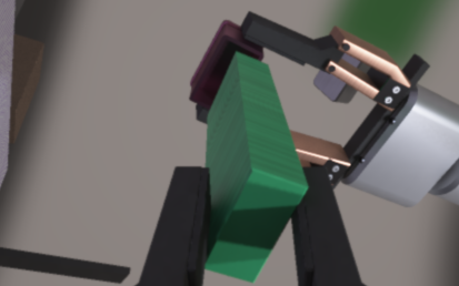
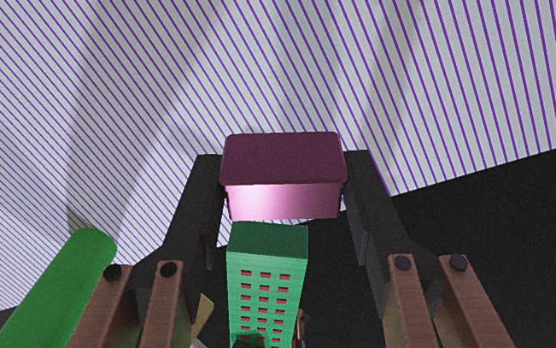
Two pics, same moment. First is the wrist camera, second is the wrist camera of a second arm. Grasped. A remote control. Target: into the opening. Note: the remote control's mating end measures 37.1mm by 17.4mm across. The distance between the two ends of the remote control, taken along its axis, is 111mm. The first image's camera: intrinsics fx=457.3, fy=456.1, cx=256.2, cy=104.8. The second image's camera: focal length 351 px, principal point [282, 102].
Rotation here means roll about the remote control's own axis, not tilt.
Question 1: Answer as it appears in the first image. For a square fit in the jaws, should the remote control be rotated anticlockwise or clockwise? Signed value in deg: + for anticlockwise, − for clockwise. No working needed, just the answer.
23.8
